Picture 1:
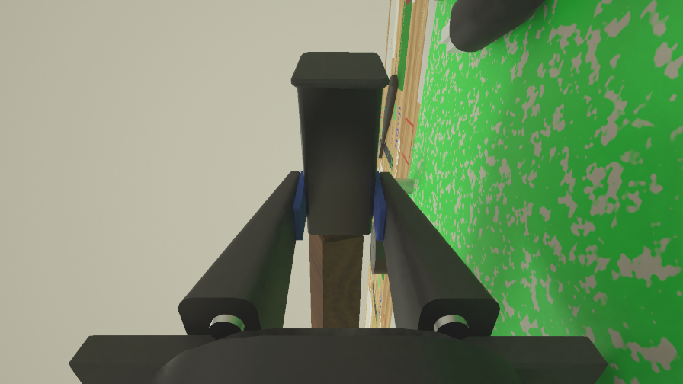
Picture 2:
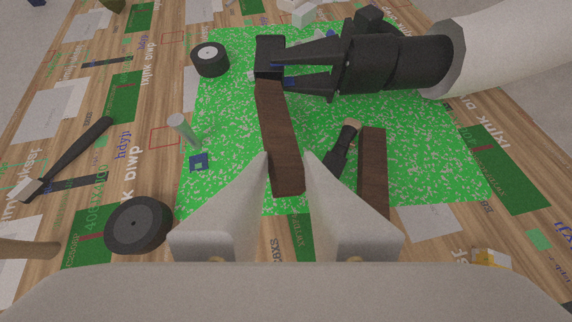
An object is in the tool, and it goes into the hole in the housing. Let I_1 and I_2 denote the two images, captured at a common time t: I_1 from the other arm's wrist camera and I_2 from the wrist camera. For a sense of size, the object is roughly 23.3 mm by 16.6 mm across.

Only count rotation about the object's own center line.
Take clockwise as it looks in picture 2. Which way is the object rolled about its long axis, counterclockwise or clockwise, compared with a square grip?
Clockwise
